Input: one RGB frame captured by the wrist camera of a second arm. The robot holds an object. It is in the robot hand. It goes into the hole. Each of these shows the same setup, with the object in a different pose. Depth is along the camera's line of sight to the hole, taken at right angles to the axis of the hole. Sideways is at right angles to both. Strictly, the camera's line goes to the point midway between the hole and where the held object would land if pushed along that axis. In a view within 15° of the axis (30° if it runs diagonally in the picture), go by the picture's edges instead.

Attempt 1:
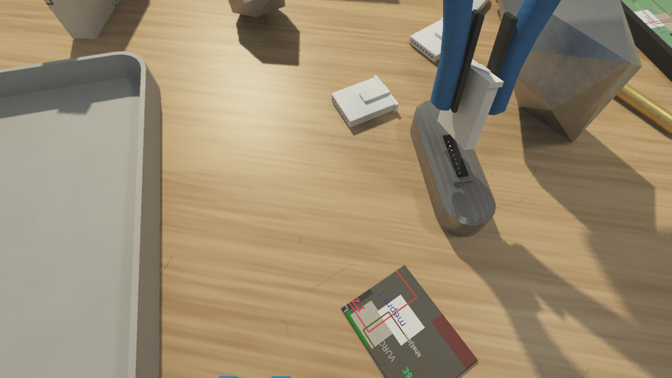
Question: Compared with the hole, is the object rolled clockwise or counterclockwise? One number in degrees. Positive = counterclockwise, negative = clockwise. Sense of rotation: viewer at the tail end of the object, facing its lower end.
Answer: 7
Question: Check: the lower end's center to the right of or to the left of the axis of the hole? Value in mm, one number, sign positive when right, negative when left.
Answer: -4.0
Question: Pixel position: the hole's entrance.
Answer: x=455, y=155
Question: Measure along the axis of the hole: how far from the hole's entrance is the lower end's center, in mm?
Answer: 12.4 mm

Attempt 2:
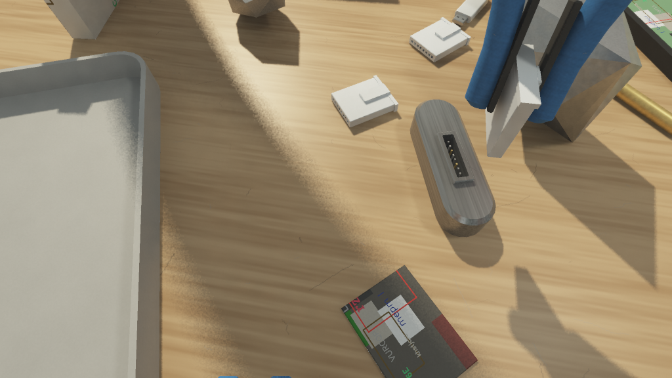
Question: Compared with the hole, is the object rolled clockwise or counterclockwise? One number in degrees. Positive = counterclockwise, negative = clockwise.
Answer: -18
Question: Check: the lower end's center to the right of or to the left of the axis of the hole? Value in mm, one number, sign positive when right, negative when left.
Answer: 8.5
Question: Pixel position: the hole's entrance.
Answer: x=455, y=155
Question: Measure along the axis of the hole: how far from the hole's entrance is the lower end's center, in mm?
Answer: 27.8 mm

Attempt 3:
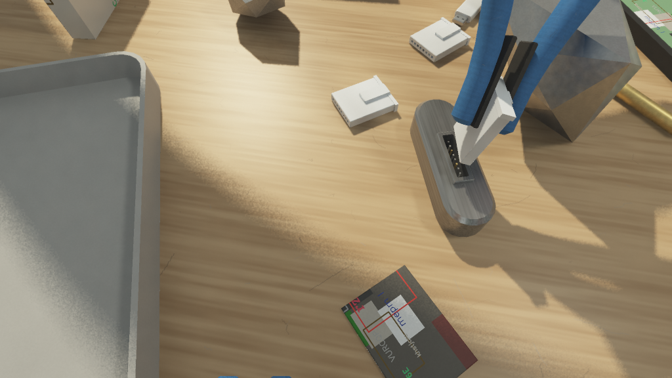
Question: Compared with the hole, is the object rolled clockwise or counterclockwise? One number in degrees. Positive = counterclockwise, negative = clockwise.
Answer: -14
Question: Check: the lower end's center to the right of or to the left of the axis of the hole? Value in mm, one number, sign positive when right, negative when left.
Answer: 0.4
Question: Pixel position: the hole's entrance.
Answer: x=455, y=155
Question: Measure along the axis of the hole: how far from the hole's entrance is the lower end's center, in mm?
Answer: 5.0 mm

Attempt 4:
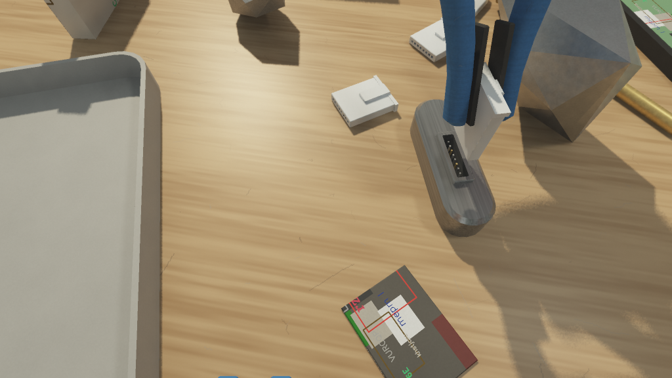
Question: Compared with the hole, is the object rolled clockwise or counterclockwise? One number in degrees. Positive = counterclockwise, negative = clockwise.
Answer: 0
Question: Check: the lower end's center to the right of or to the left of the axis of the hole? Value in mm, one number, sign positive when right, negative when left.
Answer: 0.0
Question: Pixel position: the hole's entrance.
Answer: x=455, y=155
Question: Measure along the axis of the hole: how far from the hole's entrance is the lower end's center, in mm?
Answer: 12.5 mm

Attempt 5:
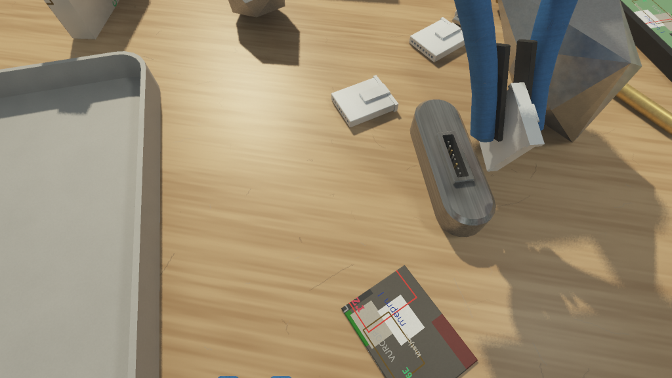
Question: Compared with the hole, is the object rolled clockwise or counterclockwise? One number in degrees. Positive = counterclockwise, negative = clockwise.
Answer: 0
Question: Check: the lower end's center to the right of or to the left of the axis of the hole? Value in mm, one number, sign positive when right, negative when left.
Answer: 9.4
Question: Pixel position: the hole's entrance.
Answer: x=455, y=155
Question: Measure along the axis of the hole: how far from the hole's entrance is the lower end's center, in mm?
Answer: 8.0 mm
